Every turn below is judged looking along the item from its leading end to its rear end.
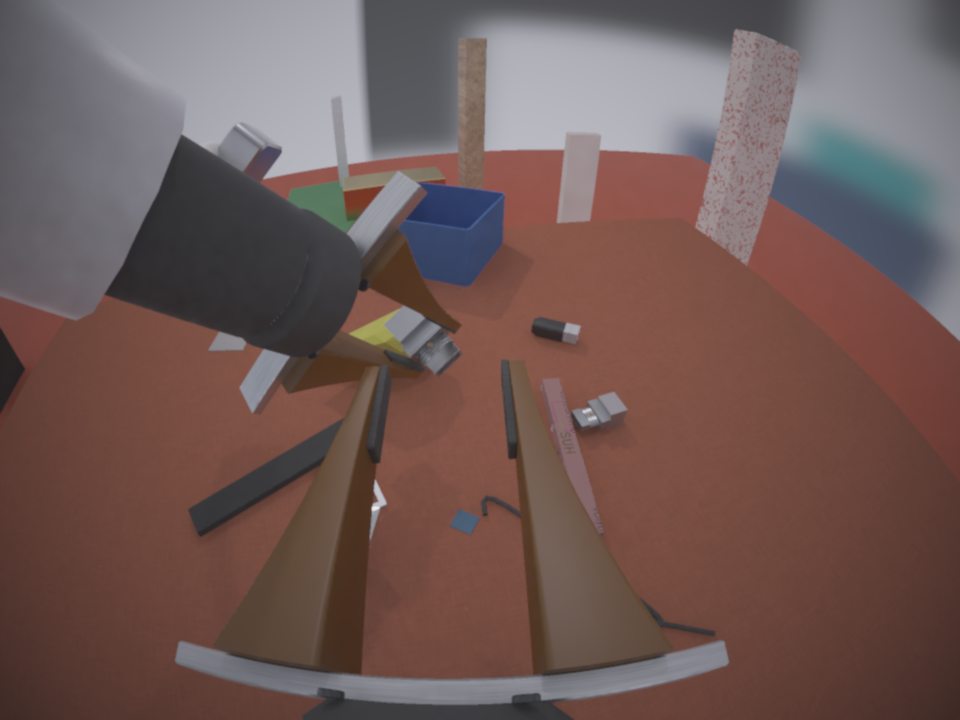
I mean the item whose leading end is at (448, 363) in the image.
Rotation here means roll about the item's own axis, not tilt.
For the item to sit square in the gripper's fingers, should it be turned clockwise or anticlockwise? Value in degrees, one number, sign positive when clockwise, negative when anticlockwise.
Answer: -13

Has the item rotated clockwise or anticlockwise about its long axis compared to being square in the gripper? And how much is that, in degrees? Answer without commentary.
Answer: Clockwise, 13°
